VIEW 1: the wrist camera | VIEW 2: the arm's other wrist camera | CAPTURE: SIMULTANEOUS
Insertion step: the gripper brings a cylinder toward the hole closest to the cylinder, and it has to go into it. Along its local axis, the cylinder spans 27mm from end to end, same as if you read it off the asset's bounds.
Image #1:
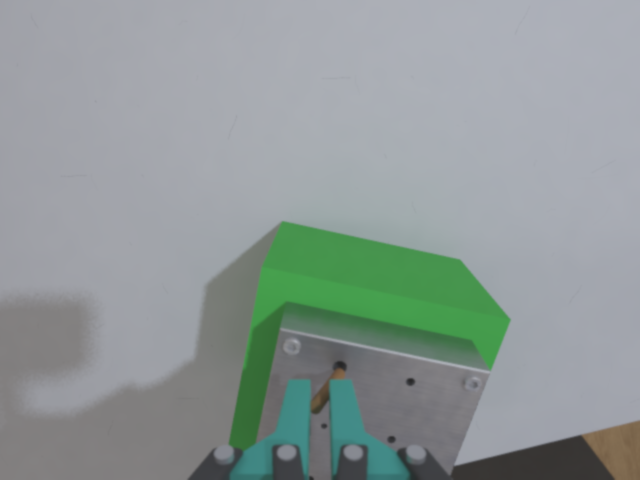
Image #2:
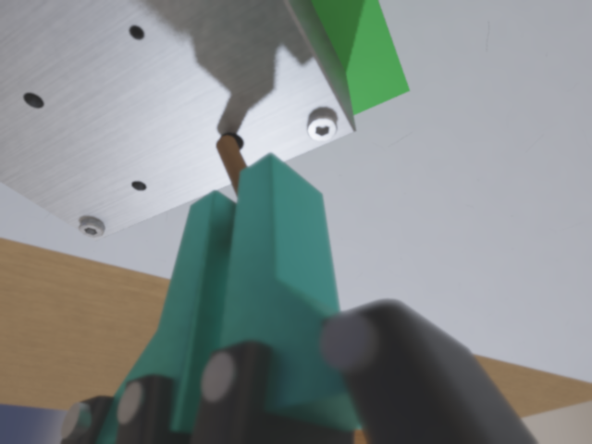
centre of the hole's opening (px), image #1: (339, 367)
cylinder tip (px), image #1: (339, 374)
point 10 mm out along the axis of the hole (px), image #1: (340, 384)
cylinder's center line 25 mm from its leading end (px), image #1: (316, 405)
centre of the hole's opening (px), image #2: (231, 142)
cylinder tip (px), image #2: (225, 144)
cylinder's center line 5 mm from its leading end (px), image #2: (232, 159)
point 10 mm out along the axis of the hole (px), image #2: (227, 176)
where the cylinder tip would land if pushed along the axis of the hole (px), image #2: (226, 138)
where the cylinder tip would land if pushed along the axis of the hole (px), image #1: (339, 370)

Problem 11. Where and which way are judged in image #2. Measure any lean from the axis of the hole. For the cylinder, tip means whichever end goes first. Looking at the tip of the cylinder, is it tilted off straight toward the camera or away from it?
Away

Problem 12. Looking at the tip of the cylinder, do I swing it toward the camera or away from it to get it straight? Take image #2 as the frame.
Toward

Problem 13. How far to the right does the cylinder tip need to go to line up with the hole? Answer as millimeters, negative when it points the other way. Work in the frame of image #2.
1.1

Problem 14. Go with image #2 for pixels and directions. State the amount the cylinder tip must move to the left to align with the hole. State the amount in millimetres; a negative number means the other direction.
-1.1

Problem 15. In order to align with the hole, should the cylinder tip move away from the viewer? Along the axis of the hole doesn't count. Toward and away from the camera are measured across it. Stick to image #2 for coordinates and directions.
yes

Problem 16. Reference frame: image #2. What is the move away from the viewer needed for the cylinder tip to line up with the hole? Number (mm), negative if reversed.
0.9

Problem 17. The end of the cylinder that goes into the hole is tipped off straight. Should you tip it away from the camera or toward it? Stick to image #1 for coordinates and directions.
toward

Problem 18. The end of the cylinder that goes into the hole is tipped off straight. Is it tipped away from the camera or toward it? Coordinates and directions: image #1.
away

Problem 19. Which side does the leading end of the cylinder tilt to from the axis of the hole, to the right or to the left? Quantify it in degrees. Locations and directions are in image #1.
right, 17 degrees
